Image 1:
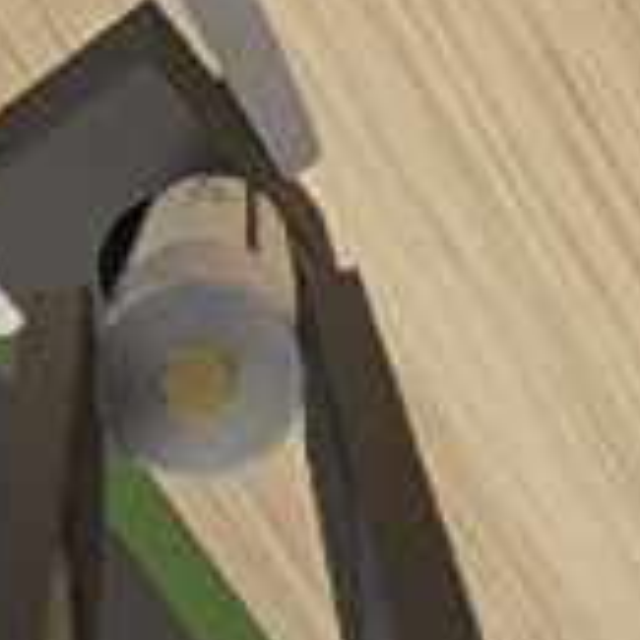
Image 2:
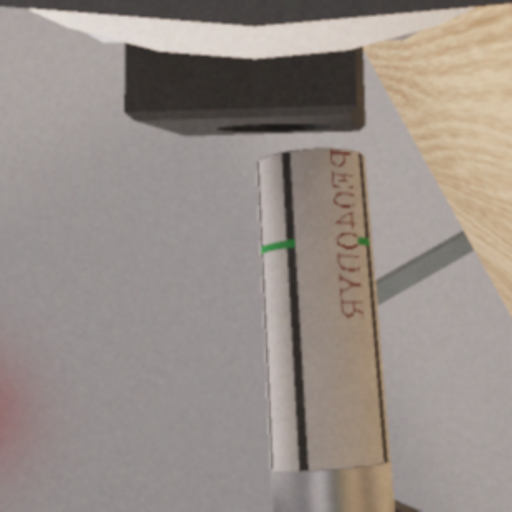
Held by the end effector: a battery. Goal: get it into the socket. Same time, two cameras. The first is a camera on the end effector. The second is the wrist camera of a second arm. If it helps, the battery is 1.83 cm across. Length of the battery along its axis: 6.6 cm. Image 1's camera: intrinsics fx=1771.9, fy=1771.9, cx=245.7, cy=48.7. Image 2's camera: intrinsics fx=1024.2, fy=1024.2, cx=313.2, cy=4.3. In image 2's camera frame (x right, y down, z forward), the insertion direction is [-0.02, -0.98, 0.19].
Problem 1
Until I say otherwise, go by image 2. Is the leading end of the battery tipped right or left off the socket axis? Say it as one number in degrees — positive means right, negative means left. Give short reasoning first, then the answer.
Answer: Leading end at (310, 159)
50 mm back along its center line: (332, 486)
If it were straight, that would be at (317, 477)
The difference has a component of 13.1 px right
At about 6.47 px/mm, that's 13.1 / 6.47 = 2.0 mm
Its rear end leans asin(2.0 / 50) = 2° that way, so its leading end points left
Answer: -2
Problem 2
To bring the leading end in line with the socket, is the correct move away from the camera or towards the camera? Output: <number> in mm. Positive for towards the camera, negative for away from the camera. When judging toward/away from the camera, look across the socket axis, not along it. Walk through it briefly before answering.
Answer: Image 2: leading end at (310, 159), socket at (274, 128)
Image 1: leading end at (212, 249), socket at (175, 268)
Let g be the gap along the axis, d the offset away from image 2's camera, and s the offset to the right in image 2
s ≈ 6.0 mm
In image 2 it looks 5.3 mm out along the axis: 1.0 g + 0.07 d = 5.3
In image 1 it looks -2.1 mm out along the axis: 0.34 g + 0.82 d - 0.46 s = -2.1
Solving: g = 5.4 mm, d = -1.4 mm
Answer: -1.4
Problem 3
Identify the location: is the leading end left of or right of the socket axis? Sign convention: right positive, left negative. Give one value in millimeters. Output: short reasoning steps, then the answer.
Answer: Leading end at (310, 159), socket at (274, 128)
Gap along the axis ≈ 5.4 mm
Pushed straight in, it lands at (309, 126)
Its miss has a component of 35.5 px right
Scale that way ≈ 5.9 px/mm
Offset = 35.5 / 5.9 = 6.0 mm
Answer: 6.0
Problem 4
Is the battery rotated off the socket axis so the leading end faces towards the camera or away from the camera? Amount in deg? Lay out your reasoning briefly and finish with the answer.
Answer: If it were straight, the battery would be seen about 88° from end-on
It's seen about 78° from end-on
Its rear end leans 88 - 78 = 10° towards the camera, so its leading end points away from the camera
Answer: 10 degrees away
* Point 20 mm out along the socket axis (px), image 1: (178, 328)
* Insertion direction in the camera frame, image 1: [-0.05, -0.22, 0.97]
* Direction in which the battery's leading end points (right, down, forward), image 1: [0.00, -0.06, 1.00]
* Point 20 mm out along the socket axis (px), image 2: (276, 249)
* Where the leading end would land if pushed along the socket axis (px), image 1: (211, 234)
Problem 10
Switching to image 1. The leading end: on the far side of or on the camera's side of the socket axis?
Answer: Camera's side
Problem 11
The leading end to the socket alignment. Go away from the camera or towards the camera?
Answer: Away
